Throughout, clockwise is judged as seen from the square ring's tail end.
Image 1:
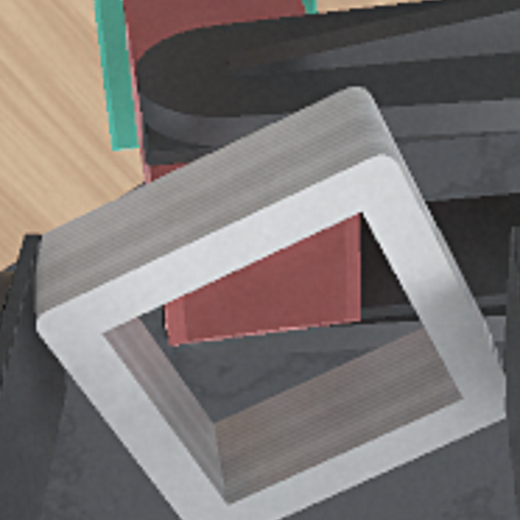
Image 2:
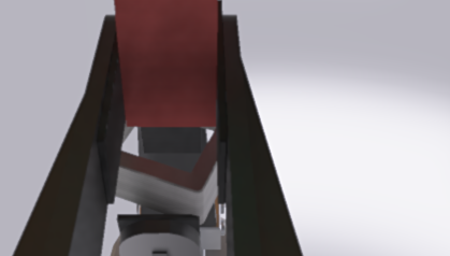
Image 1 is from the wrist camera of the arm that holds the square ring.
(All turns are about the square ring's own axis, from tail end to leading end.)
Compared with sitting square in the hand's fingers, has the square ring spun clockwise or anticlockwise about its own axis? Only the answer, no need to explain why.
Anticlockwise
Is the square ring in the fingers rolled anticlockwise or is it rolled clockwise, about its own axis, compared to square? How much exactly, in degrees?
22.6 degrees anticlockwise
